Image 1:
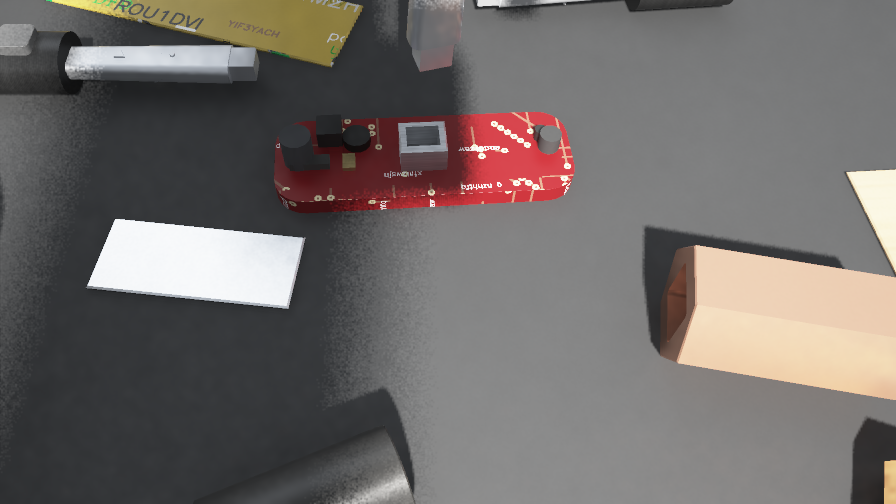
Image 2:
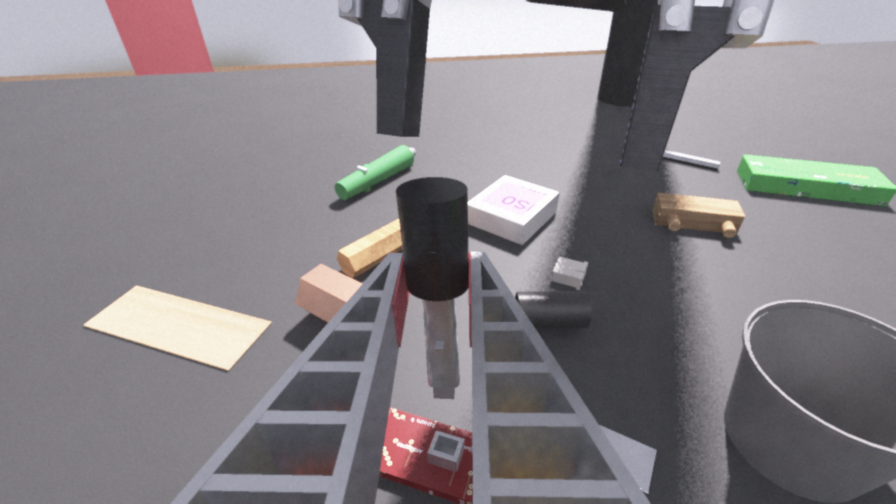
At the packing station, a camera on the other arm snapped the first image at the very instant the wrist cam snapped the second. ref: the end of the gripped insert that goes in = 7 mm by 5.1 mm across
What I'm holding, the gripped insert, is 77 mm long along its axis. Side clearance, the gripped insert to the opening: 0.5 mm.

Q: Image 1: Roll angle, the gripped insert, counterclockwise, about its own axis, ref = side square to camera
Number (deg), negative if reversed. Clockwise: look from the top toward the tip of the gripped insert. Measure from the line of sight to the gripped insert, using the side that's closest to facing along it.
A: +22
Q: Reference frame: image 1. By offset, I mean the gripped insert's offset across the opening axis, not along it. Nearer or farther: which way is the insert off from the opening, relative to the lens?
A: Nearer
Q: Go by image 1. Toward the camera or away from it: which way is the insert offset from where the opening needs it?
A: Toward
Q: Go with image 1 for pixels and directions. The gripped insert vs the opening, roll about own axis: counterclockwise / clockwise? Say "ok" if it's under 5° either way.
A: Counterclockwise
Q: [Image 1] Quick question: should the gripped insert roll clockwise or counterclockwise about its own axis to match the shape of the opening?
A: Clockwise
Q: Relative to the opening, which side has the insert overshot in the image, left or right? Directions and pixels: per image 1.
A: Right
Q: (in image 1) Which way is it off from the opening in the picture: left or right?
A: Right
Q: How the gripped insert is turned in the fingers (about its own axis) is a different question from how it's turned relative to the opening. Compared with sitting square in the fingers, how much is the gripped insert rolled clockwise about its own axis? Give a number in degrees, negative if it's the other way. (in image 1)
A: +3
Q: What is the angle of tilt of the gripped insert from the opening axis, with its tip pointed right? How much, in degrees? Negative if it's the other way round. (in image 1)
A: -2
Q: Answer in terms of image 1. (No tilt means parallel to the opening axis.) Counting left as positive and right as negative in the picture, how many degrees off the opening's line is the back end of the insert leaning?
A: -2°
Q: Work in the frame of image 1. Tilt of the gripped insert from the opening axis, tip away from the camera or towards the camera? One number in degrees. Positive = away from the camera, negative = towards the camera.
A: +1
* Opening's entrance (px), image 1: (422, 135)
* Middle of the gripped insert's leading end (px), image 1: (431, 60)
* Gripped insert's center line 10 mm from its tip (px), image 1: (434, 22)
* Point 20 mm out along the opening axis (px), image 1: (423, 74)
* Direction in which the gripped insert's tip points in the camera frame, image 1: [-0.09, 0.51, 0.86]
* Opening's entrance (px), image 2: (446, 445)
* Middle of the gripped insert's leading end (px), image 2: (444, 392)
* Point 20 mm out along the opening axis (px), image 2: (445, 413)
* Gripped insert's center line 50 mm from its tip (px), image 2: (437, 277)
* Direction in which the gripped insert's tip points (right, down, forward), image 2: [0.04, 0.82, 0.57]
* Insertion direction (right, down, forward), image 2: [0.01, 0.80, 0.60]
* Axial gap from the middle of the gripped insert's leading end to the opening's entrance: 27 mm
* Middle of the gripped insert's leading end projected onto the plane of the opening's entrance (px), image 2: (445, 436)
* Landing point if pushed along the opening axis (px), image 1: (429, 146)
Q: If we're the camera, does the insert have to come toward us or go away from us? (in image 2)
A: toward us
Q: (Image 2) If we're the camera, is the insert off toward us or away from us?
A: away from us
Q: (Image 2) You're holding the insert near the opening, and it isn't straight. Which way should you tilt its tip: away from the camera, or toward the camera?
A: away
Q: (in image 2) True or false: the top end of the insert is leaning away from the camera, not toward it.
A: True
